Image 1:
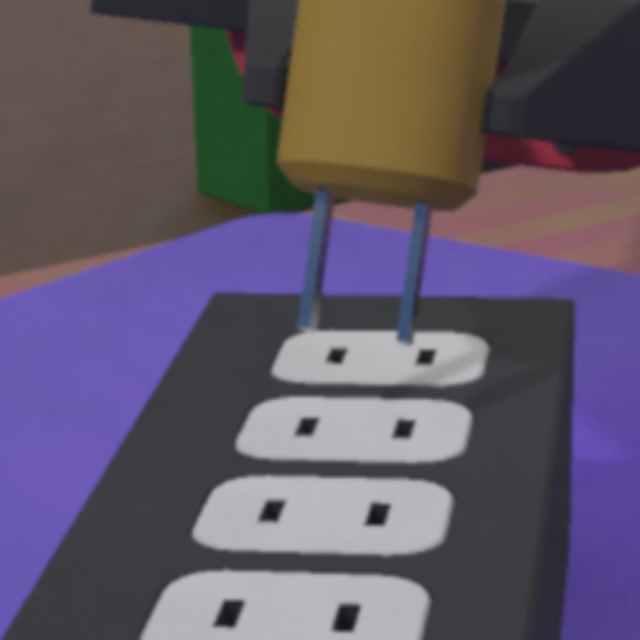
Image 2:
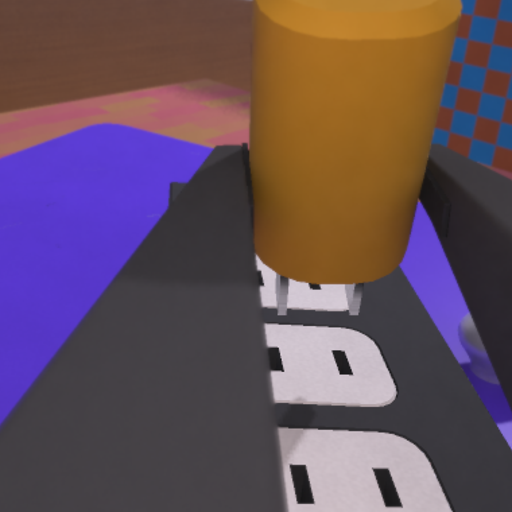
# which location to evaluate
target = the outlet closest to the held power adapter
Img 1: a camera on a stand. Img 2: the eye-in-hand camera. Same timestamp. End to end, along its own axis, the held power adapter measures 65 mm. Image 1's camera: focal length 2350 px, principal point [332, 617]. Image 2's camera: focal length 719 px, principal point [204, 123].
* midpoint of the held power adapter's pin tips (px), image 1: [355, 338]
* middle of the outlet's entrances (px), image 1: [355, 427]
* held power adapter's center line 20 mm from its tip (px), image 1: [377, 182]
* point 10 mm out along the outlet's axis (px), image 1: [353, 354]
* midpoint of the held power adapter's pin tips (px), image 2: [315, 302]
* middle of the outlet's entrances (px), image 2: [308, 360]
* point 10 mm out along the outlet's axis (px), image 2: [315, 313]
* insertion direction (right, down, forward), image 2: [-0.09, 0.95, 0.30]
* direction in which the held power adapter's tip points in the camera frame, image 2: [0.02, 0.79, 0.62]
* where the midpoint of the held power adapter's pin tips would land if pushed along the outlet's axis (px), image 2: [307, 359]
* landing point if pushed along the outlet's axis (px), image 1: [357, 428]

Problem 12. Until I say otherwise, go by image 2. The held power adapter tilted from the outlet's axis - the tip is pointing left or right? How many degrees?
1° right

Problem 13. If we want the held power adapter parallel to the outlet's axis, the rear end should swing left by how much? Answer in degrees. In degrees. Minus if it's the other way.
-1

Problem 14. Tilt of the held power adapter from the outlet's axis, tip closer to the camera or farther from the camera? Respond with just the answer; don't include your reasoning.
farther

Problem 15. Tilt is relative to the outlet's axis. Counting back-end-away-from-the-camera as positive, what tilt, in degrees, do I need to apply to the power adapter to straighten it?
22 degrees

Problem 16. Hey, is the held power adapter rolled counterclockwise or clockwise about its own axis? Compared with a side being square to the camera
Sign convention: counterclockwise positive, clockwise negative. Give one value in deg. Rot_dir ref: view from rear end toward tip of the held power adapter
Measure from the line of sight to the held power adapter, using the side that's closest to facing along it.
12

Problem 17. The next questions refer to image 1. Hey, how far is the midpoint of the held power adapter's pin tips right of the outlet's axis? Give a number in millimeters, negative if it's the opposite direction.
0

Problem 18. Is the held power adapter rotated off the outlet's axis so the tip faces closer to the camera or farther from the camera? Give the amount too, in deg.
20° closer

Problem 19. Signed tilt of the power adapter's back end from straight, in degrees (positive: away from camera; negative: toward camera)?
+20°
